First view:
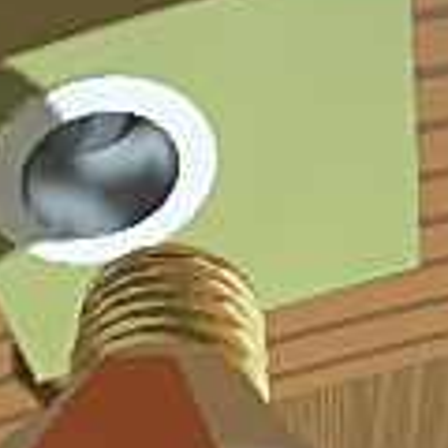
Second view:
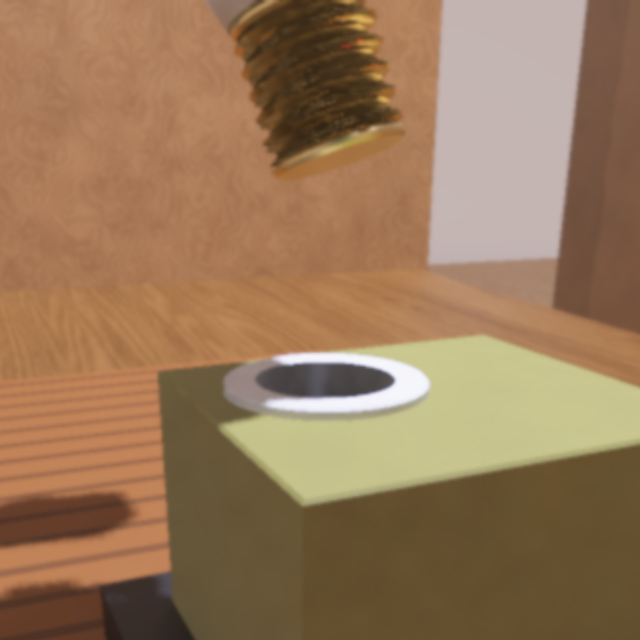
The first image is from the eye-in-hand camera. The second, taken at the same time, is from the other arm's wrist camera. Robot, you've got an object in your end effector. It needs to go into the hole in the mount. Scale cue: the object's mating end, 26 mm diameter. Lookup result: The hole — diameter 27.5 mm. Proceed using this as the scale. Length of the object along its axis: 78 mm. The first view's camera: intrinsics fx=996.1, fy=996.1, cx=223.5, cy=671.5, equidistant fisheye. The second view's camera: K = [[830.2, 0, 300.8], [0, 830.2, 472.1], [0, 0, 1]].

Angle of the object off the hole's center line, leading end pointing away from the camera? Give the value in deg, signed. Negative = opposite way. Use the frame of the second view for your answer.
-9
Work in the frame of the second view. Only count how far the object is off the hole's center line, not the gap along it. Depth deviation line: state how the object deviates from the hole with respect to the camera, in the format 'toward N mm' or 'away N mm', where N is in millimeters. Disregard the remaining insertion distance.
away 4 mm
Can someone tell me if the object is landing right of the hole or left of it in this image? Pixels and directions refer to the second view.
It's landing right of it.
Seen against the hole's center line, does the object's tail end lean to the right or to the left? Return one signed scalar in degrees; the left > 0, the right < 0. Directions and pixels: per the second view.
18
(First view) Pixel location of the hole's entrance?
(101, 177)
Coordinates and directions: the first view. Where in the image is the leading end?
(171, 317)
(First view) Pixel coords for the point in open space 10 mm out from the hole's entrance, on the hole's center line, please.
(111, 212)
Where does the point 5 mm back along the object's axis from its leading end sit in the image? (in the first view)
(170, 336)
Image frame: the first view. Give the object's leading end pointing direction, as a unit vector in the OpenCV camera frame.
[0.00, -0.80, 0.61]
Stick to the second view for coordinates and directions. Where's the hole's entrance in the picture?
(325, 378)
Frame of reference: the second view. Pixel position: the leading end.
(340, 159)
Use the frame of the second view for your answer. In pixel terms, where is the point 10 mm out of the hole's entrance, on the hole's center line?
(326, 327)
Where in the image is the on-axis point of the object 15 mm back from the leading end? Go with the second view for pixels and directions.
(316, 73)
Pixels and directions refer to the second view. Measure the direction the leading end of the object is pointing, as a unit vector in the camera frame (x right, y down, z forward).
[0.30, 0.93, 0.20]
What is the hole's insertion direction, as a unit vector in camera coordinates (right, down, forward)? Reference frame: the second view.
[0.00, 0.93, 0.37]
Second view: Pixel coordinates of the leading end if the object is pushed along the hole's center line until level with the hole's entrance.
(336, 372)
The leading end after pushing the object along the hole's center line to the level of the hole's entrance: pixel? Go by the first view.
(118, 157)
